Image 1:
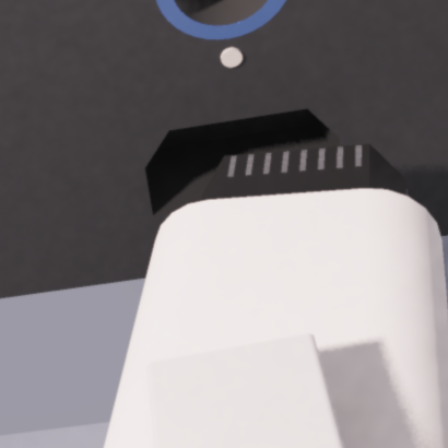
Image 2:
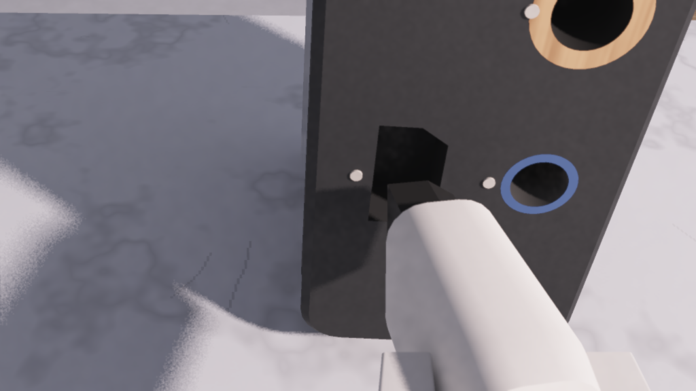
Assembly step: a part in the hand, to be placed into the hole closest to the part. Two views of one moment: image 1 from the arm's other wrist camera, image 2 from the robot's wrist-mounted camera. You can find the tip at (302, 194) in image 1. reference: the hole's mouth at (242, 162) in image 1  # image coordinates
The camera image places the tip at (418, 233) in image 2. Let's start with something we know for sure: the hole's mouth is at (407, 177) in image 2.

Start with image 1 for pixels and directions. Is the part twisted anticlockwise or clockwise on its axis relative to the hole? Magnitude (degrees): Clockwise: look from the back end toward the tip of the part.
Anticlockwise, 4°
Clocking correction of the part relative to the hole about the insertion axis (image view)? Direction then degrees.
CW 4 deg
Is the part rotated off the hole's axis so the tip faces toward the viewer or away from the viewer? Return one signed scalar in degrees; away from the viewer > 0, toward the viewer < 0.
+10
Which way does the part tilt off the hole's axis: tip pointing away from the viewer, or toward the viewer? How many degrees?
Away, 10°
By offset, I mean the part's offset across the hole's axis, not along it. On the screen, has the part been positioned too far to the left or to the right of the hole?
It has been positioned too far to the right.
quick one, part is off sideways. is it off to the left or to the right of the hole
to the right
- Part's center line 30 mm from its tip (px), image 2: (479, 355)
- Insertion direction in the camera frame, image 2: [0.00, -0.64, 0.77]
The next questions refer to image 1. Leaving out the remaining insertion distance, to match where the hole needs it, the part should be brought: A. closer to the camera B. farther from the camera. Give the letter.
B
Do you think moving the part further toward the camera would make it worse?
Yes
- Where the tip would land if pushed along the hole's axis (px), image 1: (287, 140)
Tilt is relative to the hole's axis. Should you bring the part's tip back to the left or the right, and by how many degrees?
The left, 11°
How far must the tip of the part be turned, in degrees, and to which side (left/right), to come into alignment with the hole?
11 degrees, left
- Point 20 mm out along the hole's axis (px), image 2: (416, 264)
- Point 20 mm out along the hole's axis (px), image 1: (274, 302)
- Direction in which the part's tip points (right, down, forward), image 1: [0.24, -0.54, 0.80]
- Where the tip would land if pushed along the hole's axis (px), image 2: (415, 200)
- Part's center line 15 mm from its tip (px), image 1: (294, 291)
